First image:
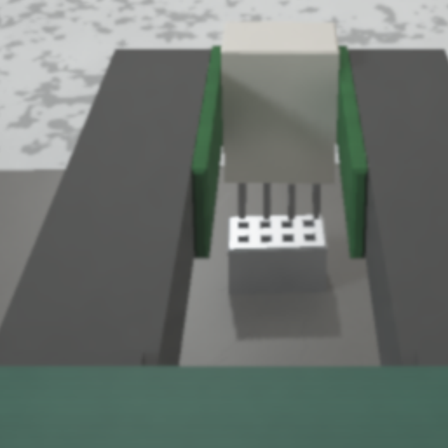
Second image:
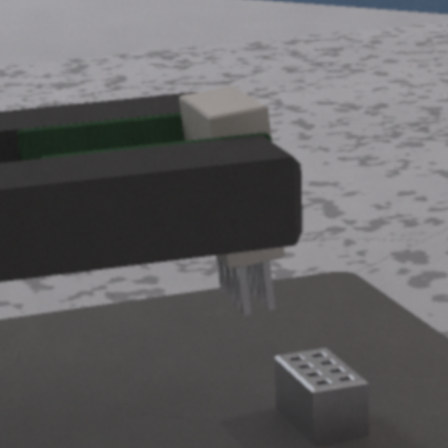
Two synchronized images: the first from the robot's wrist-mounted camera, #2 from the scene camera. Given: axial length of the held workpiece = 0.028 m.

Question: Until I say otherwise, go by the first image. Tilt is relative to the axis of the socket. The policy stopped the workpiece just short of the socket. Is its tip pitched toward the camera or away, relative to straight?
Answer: Its tip is pitched away from the camera.
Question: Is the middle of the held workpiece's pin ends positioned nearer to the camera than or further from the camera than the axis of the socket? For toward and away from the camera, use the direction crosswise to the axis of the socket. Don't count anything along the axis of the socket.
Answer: Nearer
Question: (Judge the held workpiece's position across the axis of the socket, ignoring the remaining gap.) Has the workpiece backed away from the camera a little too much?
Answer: No
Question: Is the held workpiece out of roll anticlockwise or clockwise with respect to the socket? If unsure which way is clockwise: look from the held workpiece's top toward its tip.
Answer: Clockwise
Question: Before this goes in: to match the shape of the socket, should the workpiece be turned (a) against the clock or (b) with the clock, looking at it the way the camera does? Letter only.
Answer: a
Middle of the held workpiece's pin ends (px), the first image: (279, 208)
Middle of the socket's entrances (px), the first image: (276, 231)
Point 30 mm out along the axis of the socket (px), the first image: (276, 60)
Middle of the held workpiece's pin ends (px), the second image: (247, 299)
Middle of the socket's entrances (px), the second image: (320, 367)
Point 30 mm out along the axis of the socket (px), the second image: (316, 164)
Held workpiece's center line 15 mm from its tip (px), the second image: (234, 197)
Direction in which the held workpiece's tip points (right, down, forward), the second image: [0.13, 0.91, 0.40]
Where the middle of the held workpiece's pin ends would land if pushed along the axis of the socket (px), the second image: (250, 378)
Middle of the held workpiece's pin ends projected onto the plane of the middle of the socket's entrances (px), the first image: (279, 277)
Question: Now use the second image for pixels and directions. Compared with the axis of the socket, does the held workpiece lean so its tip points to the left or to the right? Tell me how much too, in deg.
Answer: 5° right
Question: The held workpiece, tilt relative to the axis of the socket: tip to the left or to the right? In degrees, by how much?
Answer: 5° right
